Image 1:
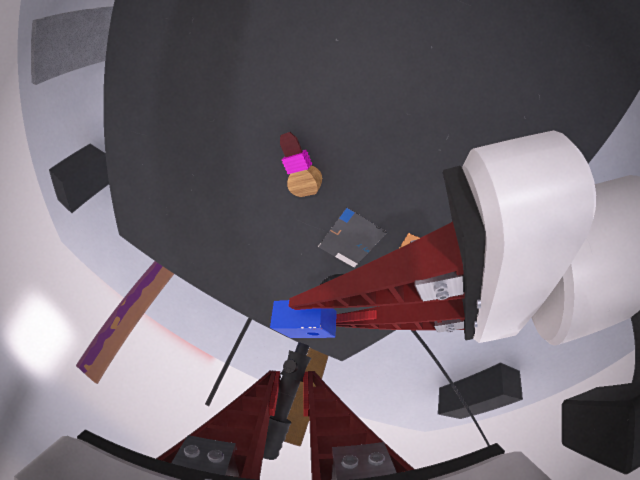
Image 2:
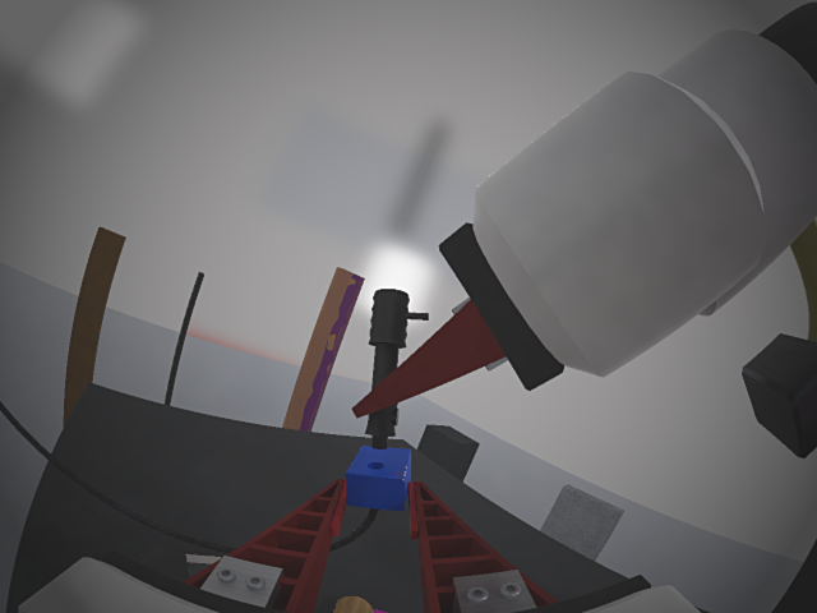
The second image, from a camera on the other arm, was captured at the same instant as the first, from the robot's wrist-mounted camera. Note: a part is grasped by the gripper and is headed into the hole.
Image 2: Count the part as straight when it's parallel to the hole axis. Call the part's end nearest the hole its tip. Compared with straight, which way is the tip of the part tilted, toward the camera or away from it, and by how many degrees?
Toward the camera, 14°

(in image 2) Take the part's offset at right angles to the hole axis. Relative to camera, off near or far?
Far

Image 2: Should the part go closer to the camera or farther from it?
Closer

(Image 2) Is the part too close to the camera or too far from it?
Too far

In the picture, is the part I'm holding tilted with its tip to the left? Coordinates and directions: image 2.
Yes

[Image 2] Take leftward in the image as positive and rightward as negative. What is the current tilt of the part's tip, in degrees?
4°

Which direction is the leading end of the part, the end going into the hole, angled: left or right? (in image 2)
left

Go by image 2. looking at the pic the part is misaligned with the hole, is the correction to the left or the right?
to the left

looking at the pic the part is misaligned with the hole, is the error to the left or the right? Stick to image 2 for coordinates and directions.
to the right
